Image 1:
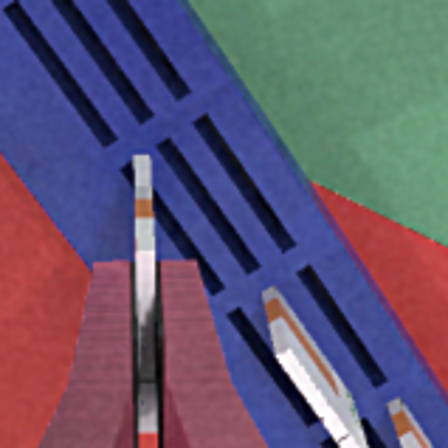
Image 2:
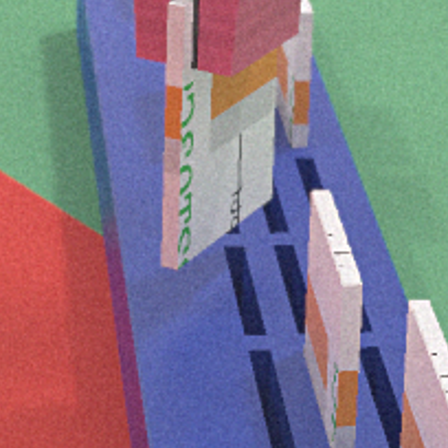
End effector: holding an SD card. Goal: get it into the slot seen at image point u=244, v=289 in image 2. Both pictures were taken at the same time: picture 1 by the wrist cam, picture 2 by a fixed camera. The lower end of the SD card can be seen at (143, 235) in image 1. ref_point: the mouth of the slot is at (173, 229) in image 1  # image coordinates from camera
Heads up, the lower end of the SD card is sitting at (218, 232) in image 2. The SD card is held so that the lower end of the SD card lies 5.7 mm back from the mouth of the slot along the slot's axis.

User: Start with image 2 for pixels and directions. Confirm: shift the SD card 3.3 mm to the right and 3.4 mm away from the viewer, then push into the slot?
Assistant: No. That move goes the wrong way. Roll the SD card 33° anticlockwise, as seen from its rear end. Move the SD card 3.3 mm to the right and 3.4 mm toward the viewer. Then guide it straight in.
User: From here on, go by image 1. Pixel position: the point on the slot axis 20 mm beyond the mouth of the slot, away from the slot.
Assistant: (179, 291)
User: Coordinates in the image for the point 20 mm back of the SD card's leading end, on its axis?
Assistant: (145, 300)
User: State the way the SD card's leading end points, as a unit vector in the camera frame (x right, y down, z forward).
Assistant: [0.00, -0.38, 0.92]
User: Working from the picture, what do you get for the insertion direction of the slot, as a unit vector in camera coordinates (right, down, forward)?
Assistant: [0.00, -0.38, 0.92]
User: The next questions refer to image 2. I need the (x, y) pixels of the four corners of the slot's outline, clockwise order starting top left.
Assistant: (223, 246), (243, 246), (266, 335), (244, 335)
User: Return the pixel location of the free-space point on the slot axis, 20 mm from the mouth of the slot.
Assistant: (249, 130)
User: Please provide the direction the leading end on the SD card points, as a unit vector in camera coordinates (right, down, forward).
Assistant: [-0.05, 0.96, 0.29]
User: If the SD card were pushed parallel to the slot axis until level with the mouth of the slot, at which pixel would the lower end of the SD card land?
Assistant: (216, 276)
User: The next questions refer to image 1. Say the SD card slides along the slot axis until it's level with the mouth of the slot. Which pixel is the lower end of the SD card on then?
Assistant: (142, 220)
